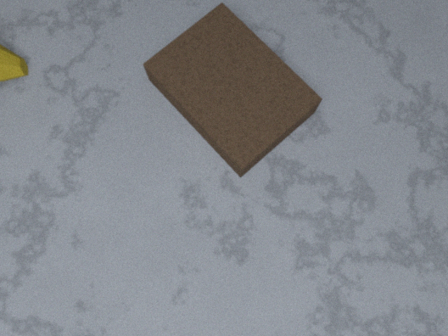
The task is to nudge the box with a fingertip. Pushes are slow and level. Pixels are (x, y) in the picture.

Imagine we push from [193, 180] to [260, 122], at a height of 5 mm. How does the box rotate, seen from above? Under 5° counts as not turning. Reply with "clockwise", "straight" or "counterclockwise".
counterclockwise
